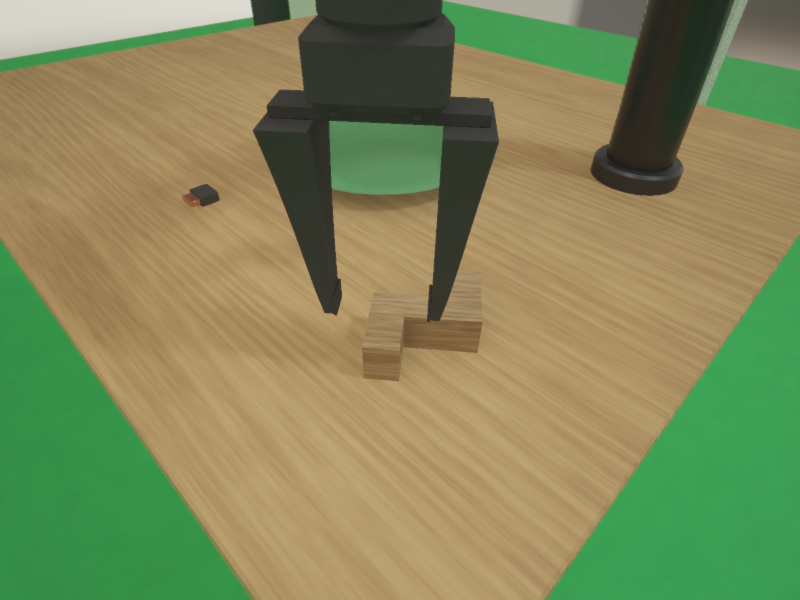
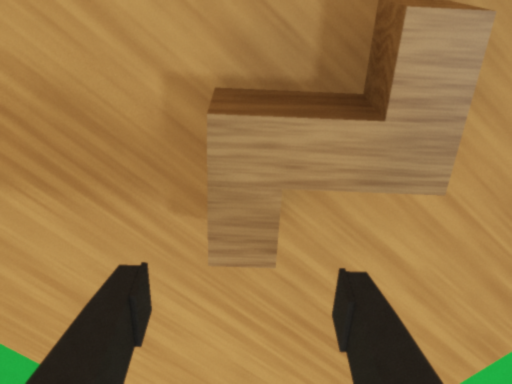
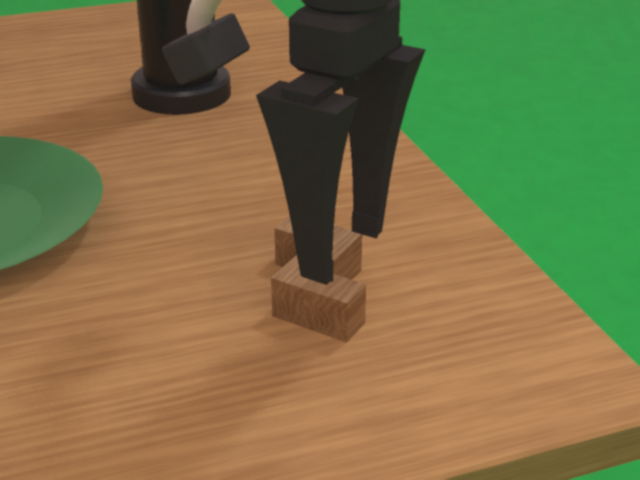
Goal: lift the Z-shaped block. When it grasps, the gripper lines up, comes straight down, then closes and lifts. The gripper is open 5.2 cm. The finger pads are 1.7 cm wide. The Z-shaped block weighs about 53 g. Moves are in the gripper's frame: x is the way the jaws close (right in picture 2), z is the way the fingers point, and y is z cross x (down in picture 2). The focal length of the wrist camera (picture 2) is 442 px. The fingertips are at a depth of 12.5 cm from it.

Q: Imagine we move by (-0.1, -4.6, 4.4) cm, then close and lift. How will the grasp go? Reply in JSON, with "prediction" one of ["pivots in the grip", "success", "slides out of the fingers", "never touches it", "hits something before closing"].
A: {"prediction": "hits something before closing"}

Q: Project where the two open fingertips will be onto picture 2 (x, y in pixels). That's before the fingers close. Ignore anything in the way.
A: (164, 82) and (326, 88)

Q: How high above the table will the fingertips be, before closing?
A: 0.8 cm
